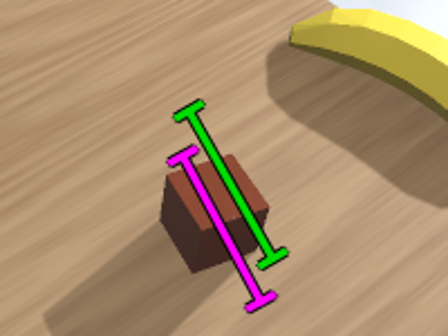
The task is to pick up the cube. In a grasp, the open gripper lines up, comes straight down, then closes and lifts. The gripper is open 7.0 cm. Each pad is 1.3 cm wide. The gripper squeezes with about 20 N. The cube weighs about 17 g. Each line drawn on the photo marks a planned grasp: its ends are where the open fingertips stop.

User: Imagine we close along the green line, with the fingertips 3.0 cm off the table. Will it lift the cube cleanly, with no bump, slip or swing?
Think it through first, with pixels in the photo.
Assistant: Open fingertips: [188, 110] and [272, 258]
Way in: clear.
Between the pads: nothing. They close 0.3 cm short of it.
Answer: No.
